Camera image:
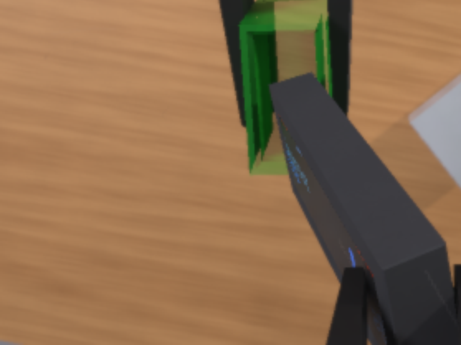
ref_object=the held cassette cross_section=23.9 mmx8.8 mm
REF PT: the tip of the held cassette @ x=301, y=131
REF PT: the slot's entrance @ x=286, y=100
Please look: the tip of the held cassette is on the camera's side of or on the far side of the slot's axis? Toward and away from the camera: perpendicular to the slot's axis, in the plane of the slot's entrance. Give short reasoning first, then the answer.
Tip at x=301, y=131, slot at x=286, y=100
Gap along the axis ≈ 2.6 mm
Pushed straight in, it lands at x=303, y=126
Its miss has a component of 19.6 px away from the camera
Scale that way ≈ 4.6 px/mm
Offset = 19.6 / 4.6 = 4.3 mm
So: Far side
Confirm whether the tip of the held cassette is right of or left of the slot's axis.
Right
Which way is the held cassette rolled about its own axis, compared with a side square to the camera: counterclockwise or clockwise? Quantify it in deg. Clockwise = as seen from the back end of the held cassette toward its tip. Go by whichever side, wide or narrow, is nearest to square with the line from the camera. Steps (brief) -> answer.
Across its tip, its midline runs from x=280, y=138 to x=322, y=124
Square to the camera, that would run from x=282, y=144 to x=320, y=119
So it's rolled about 17° clockwise
So: Clockwise, 17°
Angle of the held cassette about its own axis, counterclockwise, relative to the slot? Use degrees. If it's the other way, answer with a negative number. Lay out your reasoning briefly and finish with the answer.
Across its tip, its midline runs from x=280, y=138 to x=322, y=124
Matched to the slot, that would run from x=280, y=135 to x=322, y=127
So it's rolled about 8° counterclockwise
So: 8
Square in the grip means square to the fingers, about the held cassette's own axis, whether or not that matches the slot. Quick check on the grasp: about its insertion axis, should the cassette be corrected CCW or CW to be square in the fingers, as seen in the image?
CW
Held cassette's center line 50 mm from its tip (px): x=392, y=277
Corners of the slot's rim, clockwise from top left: x=252, y=36, x=314, y=34, x=320, y=162, x=260, y=164
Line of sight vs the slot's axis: 24°
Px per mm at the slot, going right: 4.9
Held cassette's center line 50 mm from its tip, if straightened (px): x=257, y=286
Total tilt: 22°
